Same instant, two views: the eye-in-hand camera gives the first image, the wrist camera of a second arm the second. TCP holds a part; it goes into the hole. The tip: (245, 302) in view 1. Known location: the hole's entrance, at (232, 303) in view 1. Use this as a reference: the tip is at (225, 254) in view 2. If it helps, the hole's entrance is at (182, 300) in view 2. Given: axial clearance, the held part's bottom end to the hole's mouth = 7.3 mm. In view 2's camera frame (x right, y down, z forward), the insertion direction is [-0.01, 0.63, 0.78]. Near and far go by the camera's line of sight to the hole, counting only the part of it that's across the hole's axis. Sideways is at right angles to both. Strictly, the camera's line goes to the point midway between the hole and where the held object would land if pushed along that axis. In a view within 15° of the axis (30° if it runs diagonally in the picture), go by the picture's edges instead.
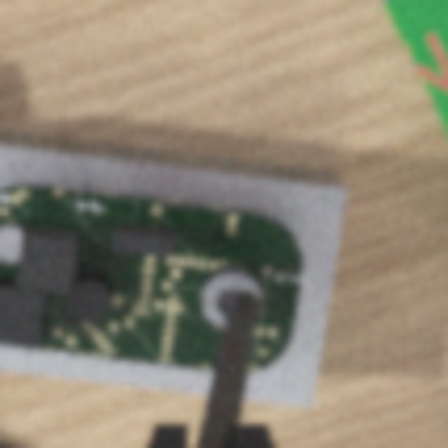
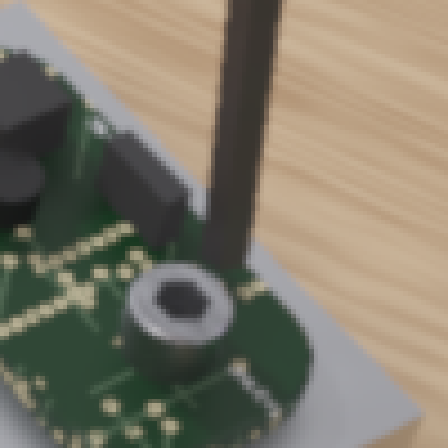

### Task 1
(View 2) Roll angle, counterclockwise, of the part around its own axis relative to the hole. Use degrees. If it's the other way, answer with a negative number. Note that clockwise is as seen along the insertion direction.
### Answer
8
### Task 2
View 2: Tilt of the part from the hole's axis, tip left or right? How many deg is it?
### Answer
right, 7°
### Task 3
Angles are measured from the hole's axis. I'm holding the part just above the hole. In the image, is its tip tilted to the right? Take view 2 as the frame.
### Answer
Yes
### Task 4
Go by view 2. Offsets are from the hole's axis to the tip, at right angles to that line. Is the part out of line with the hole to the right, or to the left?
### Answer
right
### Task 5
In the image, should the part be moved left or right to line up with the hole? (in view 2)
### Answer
Left
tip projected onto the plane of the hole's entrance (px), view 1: (243, 291)
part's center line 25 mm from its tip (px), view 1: (234, 358)
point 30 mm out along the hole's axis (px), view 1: (237, 355)
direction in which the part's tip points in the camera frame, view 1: [0.11, -0.34, 0.94]
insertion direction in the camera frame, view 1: [0.01, -0.27, 0.96]
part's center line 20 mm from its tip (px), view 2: (243, 103)
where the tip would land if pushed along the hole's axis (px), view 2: (210, 302)
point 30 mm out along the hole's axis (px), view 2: (246, 83)
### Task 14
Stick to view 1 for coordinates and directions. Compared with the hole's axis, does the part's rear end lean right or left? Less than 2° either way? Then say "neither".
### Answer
left
